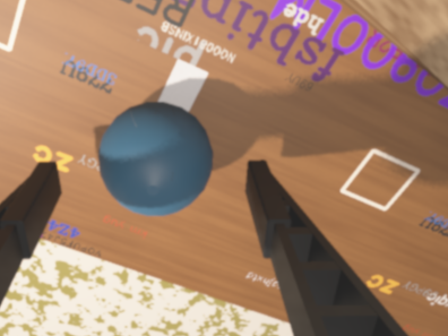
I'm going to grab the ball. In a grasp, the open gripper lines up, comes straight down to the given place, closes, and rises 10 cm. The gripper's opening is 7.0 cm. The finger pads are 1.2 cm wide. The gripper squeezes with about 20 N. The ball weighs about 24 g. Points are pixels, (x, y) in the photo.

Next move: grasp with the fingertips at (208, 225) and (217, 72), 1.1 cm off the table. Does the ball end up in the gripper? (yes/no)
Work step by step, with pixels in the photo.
Way in: clear.
The fingers overlap it by 2.3 cm from their tips.
They only catch its edge, so the first finger pushes it aside.
Answer: no
